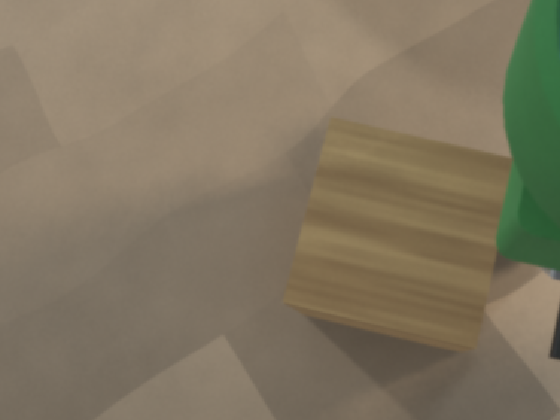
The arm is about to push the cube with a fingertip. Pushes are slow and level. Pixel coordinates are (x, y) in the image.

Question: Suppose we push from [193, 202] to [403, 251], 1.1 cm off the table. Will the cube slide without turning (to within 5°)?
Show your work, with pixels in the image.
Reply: In the image, it goes mostly right.
The center of mass is at [401, 243]. Projected to the push's height, it's at [400, 250].
The push's line passes through the center of mass.
Pushing right, through the center of mass, slides it with almost no turn.
Answer: Yes
